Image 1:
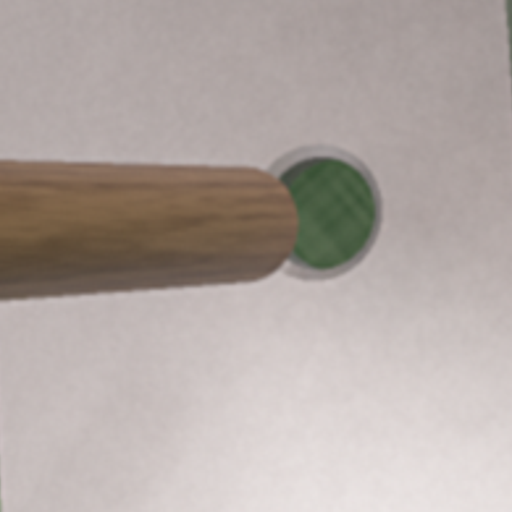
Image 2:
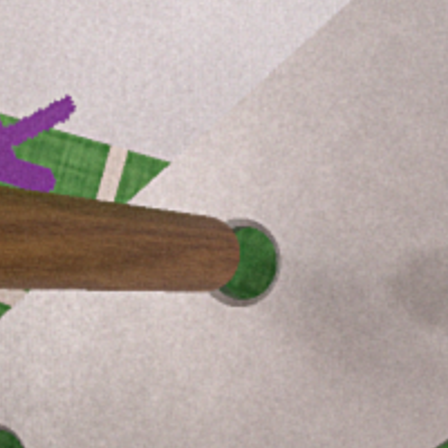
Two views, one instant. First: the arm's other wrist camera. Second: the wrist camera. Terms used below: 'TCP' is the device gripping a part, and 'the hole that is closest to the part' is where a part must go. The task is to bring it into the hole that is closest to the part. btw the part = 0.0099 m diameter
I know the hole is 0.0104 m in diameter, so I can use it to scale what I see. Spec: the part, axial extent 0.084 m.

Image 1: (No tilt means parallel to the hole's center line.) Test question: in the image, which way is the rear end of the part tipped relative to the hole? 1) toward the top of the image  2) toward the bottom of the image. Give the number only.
2

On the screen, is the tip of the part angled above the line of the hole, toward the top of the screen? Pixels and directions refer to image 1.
Yes

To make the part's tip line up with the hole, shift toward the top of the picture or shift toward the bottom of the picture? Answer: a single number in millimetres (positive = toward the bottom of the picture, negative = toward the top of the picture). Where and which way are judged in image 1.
-1.9

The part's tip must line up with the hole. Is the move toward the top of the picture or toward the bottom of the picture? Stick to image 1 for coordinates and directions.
up

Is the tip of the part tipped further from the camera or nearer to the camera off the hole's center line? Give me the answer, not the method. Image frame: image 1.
nearer
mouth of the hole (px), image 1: (314, 212)
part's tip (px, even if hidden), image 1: (246, 224)
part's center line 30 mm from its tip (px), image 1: (52, 229)
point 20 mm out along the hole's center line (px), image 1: (218, 198)
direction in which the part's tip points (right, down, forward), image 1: [0.65, -0.04, 0.76]
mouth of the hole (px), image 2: (238, 262)
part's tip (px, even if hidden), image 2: (205, 254)
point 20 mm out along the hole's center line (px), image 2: (169, 257)
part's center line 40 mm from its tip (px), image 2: (55, 242)
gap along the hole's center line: 13.7 mm
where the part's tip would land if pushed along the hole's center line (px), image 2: (250, 257)
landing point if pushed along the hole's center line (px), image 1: (310, 232)

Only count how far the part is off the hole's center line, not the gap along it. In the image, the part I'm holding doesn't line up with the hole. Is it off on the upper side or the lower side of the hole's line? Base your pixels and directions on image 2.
upper

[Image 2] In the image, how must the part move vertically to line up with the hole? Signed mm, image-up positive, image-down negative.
-0.8 mm
